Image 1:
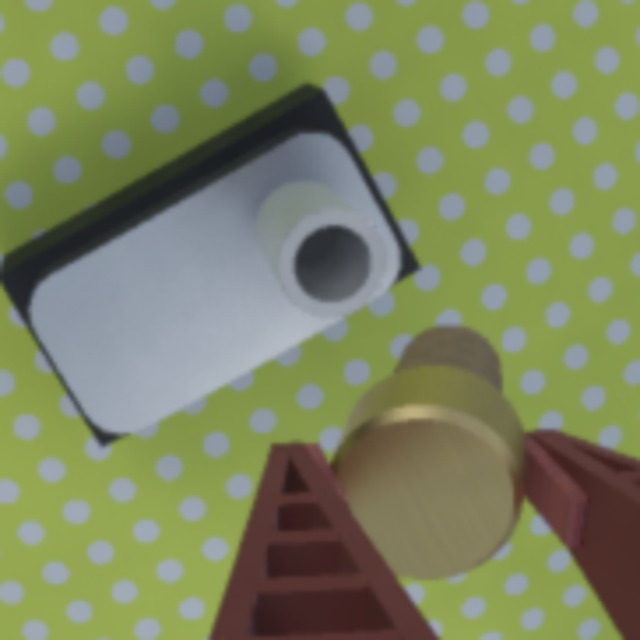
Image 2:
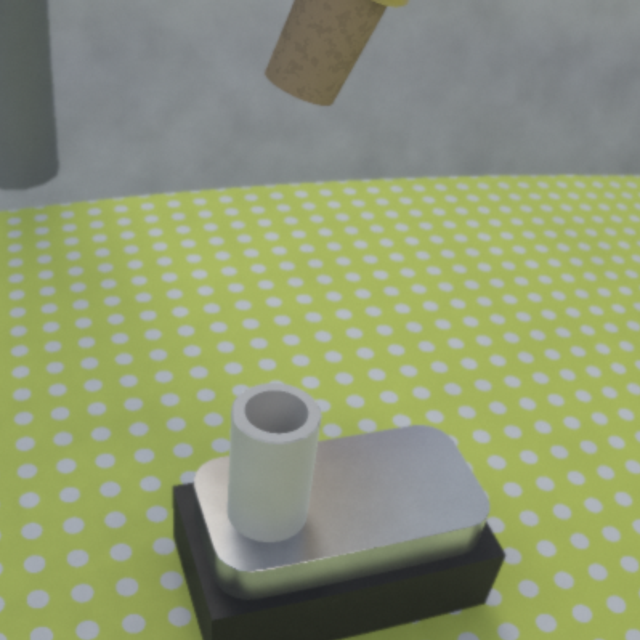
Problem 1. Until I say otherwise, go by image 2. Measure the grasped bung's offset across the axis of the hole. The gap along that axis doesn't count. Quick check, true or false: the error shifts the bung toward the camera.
True

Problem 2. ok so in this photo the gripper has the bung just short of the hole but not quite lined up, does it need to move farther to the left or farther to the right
farther to the right

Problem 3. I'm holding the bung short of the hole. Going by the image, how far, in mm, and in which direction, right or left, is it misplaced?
0.7 mm, left

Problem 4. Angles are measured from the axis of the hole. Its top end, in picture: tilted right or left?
right
